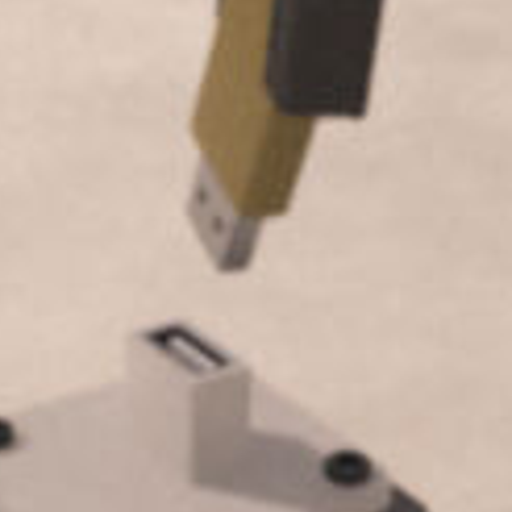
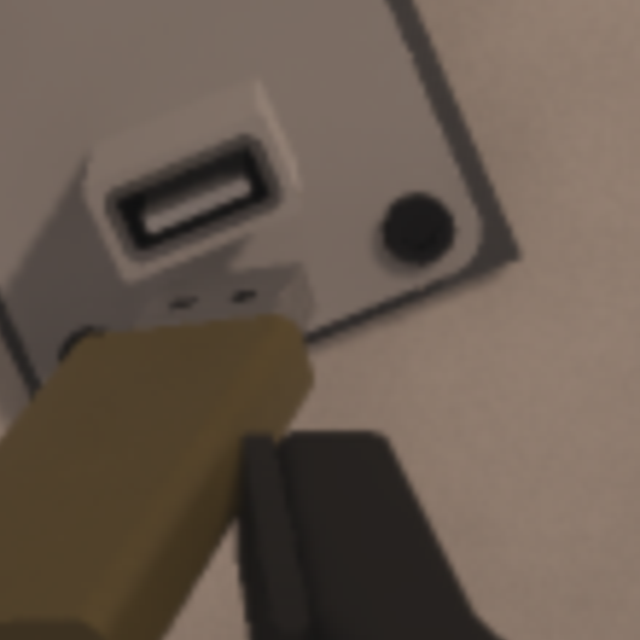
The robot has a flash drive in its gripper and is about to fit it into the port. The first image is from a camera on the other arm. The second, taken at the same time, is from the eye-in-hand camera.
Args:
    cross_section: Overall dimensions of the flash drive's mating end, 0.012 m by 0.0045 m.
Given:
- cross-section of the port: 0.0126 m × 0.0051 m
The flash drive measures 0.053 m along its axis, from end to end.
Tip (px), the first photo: (215, 241)
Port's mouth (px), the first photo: (187, 348)
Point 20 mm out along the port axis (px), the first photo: (187, 207)
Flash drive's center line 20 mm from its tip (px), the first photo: (252, 120)
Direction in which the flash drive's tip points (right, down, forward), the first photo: [-0.23, 0.65, 0.72]
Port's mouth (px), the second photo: (193, 199)
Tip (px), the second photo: (242, 294)
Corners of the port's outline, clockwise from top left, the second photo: (113, 201), (248, 144), (272, 197), (138, 253)
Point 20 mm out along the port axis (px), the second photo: (192, 266)
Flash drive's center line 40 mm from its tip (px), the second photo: (55, 561)
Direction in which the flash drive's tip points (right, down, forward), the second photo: [0.38, -0.36, 0.85]
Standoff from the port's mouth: 13.2 mm
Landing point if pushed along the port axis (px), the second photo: (239, 248)
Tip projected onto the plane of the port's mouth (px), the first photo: (215, 333)
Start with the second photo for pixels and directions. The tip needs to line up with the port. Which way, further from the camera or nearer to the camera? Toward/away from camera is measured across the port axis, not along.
Nearer
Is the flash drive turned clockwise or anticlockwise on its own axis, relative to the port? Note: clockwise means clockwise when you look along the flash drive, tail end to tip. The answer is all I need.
Clockwise
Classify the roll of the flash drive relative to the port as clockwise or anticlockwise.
Clockwise
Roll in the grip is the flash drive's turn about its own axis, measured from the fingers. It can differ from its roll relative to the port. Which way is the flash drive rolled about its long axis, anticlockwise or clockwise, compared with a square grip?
Anticlockwise
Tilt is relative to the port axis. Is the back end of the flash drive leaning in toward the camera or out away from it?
away
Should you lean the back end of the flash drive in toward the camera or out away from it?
toward
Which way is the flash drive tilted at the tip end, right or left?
Right
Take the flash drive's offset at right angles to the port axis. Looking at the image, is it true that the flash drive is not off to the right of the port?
No
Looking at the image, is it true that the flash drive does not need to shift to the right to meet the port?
Yes
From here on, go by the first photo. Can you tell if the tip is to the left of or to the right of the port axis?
Right
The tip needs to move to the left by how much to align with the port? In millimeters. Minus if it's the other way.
3.7
